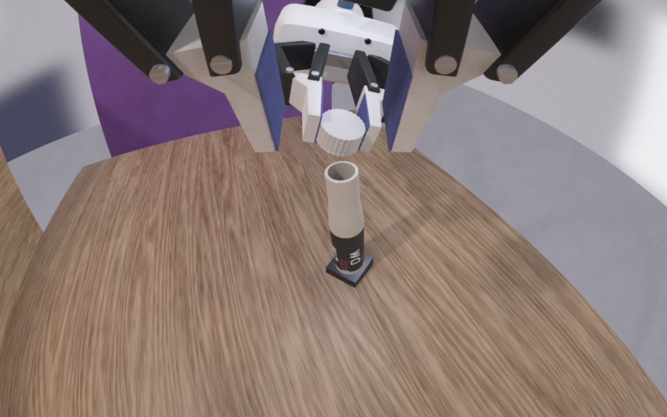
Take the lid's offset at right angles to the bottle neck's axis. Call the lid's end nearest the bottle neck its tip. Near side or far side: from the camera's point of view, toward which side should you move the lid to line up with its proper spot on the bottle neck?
Near side
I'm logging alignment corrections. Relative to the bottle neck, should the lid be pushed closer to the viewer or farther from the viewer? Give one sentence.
It should be pushed closer to the viewer.
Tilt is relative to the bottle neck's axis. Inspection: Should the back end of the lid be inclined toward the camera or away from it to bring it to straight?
The back end should be inclined 13° away from the camera.
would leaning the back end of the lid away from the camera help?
yes
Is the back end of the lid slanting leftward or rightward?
It slants rightward.
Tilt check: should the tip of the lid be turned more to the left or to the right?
right
